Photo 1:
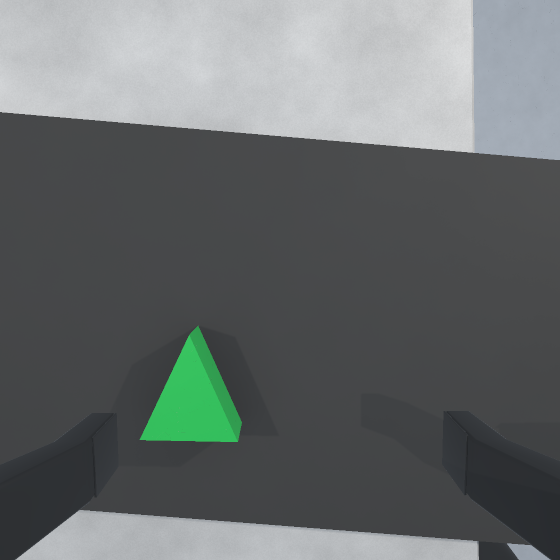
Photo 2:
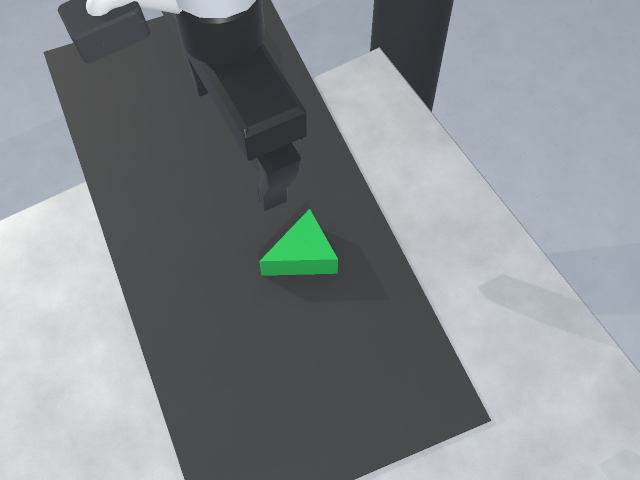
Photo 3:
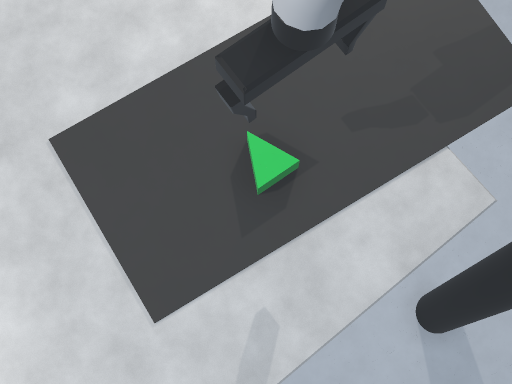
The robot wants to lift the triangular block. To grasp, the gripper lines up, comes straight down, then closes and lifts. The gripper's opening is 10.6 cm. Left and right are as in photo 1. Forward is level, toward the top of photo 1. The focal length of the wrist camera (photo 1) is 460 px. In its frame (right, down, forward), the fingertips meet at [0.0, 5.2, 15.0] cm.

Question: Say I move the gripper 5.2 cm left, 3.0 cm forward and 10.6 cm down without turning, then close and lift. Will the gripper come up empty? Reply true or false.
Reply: true

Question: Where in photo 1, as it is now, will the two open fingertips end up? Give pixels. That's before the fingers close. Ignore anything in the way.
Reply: [89, 302] and [282, 301]

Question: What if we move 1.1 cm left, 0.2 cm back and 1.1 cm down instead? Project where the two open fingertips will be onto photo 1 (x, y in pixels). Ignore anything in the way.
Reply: [98, 432] and [400, 430]

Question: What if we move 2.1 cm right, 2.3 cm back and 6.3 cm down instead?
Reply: [212, 427] and [438, 426]

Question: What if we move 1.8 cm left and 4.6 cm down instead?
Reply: [114, 392] and [363, 391]

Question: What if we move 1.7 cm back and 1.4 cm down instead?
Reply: [132, 467] and [427, 465]

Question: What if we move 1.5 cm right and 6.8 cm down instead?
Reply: [200, 377] and [423, 375]

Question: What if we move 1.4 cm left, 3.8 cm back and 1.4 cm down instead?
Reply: [96, 523] and [387, 521]
